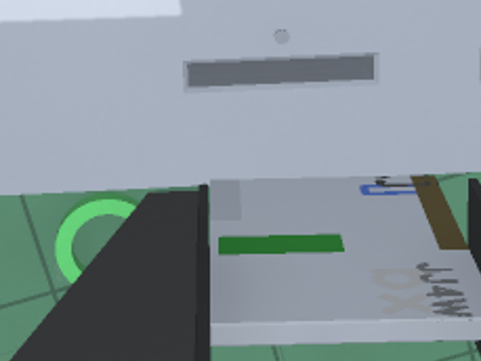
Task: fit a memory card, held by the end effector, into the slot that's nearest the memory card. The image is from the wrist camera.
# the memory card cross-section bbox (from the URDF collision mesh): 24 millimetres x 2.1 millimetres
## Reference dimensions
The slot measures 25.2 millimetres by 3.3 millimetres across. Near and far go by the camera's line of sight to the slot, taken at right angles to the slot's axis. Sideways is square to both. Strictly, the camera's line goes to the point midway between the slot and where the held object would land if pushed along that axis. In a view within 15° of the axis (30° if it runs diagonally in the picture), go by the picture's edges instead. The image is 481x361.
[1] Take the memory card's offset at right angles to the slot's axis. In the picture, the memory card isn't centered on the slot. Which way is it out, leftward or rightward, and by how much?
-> Leftward, 1 mm

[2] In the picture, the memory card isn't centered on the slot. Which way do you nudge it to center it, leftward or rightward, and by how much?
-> Rightward, 1 mm

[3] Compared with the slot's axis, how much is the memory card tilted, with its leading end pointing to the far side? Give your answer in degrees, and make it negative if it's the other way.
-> 2

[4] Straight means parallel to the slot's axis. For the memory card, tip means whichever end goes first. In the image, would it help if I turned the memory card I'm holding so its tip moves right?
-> No

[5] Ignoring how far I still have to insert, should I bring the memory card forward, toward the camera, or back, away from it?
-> I should bring it forward.

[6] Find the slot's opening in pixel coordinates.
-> (281, 72)

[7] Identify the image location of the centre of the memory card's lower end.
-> (322, 185)

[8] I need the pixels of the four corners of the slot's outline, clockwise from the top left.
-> (187, 64), (375, 57), (374, 80), (188, 88)

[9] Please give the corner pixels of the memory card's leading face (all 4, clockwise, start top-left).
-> (209, 179), (434, 174), (434, 192), (209, 197)

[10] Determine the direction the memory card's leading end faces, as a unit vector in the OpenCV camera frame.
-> [-0.01, -0.22, 0.98]

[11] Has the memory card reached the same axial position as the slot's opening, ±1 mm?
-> No

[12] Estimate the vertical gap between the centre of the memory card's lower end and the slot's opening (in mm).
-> 36

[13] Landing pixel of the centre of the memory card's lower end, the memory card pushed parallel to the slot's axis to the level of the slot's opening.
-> (279, 83)

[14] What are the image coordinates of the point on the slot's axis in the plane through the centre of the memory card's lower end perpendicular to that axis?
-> (325, 172)

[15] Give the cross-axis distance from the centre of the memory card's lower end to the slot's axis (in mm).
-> 2
